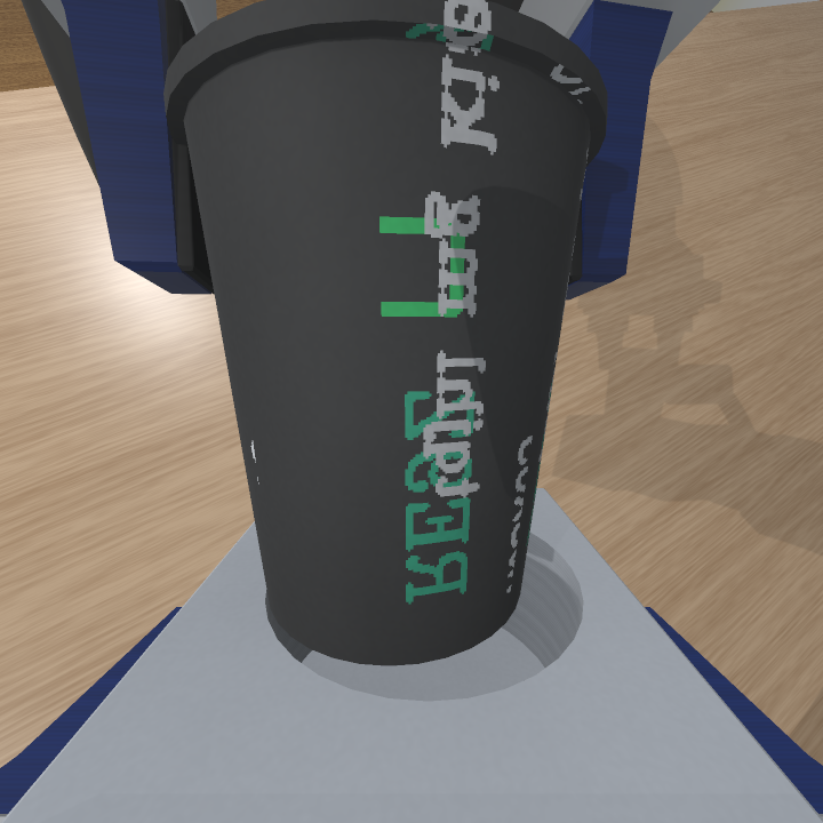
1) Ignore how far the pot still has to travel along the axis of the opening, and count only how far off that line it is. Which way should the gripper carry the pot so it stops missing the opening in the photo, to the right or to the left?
It should carry it to the right.
